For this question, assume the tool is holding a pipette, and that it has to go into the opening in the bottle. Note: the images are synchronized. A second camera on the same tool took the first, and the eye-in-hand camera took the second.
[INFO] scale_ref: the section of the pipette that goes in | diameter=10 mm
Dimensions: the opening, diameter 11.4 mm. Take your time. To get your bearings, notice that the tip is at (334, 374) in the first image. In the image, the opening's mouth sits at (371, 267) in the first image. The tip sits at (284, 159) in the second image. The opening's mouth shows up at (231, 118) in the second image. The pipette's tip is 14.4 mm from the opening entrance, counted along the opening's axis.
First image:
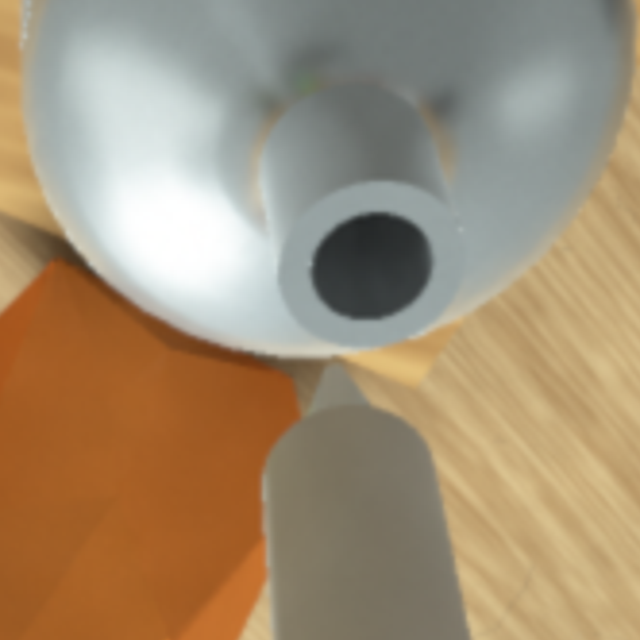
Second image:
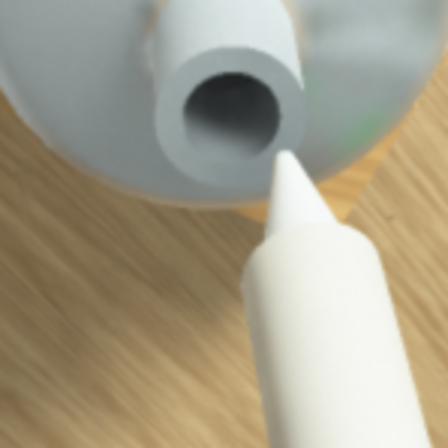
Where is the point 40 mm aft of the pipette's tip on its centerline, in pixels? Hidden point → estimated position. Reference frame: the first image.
(366, 613)
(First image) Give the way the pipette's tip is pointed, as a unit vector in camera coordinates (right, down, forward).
[0.04, -0.56, 0.83]
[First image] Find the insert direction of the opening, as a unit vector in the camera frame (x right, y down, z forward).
[-0.02, -0.66, 0.75]
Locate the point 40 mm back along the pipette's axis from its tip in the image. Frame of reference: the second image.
(342, 419)
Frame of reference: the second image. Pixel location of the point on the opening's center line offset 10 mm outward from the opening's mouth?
(235, 160)
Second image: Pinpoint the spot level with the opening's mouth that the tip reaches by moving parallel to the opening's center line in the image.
(274, 98)
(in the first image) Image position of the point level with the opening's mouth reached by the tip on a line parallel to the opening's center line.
(317, 290)
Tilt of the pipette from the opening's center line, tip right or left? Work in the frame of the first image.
right
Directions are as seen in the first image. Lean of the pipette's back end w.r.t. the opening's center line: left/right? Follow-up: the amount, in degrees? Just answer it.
left, 2°
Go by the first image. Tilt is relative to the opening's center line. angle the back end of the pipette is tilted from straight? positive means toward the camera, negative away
+8°
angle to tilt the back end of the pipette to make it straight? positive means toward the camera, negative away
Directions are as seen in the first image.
-8°
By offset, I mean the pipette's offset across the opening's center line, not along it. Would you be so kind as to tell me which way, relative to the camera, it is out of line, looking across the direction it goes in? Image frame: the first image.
Away from the camera
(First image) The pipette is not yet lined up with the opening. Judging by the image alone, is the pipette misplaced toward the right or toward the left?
Toward the left
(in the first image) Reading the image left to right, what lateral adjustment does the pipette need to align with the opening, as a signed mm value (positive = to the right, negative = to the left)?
+5.4 mm
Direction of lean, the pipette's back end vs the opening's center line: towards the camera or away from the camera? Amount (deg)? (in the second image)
away, 8°
